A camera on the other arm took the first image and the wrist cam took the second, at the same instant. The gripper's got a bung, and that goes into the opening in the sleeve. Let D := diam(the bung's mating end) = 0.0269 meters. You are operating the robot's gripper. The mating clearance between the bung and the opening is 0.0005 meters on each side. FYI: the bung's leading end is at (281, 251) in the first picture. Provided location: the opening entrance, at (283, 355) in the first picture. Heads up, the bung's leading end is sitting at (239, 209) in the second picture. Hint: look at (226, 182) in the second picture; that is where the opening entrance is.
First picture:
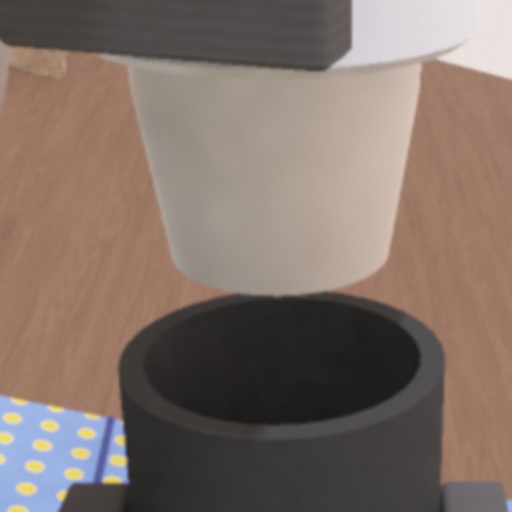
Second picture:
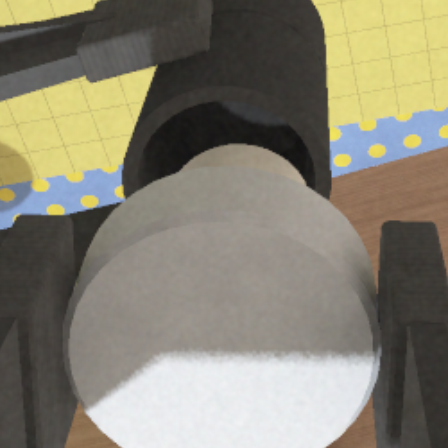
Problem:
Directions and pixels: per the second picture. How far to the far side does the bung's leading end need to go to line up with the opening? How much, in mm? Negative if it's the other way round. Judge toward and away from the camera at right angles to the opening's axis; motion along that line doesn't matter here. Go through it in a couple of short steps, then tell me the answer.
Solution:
The second picture: leading end at (239, 209), opening at (226, 182)
The first picture: leading end at (281, 251), opening at (283, 355)
Let g be the gap along the axis, d the offset away from the second picture's camera, and s the offset to the right in the second picture
s ≈ 2.5 mm
In the second picture it looks 3.7 mm out along the axis: 0.47 g + 0.88 d - 0.01 s = 3.7
In the first picture it looks 10.4 mm out along the axis: 0.89 g - 0.21 d + 0.41 s = 10.4
Solving: g = 10.2 mm, d = -1.2 mm
=> +1.2
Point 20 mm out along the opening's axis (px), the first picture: (278, 166)
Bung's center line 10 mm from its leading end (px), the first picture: (278, 155)
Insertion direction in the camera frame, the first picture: [-0.02, 0.91, 0.41]
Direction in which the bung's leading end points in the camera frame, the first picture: [-0.02, 0.91, 0.41]
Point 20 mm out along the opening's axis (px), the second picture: (216, 249)
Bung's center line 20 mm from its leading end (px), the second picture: (230, 284)
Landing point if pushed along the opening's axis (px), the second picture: (243, 177)
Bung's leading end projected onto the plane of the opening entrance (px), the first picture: (283, 343)

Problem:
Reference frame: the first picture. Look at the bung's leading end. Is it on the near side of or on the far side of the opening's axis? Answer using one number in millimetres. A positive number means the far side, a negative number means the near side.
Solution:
+2.8

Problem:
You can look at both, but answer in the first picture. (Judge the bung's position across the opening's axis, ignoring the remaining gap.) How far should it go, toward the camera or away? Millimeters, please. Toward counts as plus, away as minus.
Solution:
+2.8 mm
